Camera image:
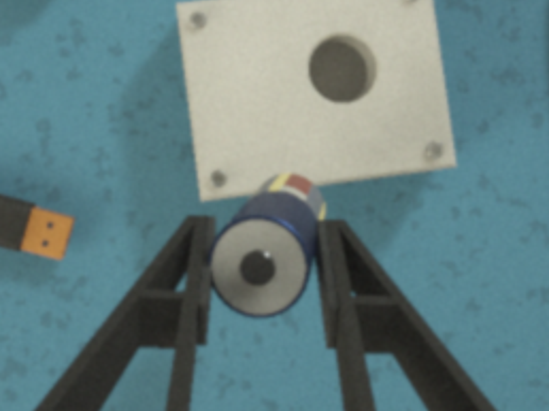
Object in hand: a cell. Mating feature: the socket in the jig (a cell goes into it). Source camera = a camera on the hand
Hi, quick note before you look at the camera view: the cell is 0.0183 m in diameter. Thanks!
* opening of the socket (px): x=343, y=69
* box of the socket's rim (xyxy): [308, 34, 377, 103]
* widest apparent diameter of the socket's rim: 69 px
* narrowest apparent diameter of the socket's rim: 68 px
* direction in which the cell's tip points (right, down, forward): [0.11, 0.00, 0.99]
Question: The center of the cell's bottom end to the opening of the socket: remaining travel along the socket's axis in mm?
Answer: Hard to tell from nearly end-on: about 0 to 19 mm. A look from the side would settle it.
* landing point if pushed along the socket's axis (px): x=286, y=203
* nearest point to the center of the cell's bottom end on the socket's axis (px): x=349, y=65
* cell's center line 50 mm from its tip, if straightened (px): x=301, y=235
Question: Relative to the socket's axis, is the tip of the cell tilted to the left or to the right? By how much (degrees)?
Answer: right, 8 degrees
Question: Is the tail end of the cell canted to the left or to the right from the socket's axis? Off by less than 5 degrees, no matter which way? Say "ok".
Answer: left
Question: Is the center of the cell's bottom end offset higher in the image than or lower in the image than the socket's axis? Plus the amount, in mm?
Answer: lower, 36 mm
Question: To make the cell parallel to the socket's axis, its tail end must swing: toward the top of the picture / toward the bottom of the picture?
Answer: up
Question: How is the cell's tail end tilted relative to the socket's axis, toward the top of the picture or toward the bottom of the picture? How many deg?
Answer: down, 3 degrees
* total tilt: 8 degrees
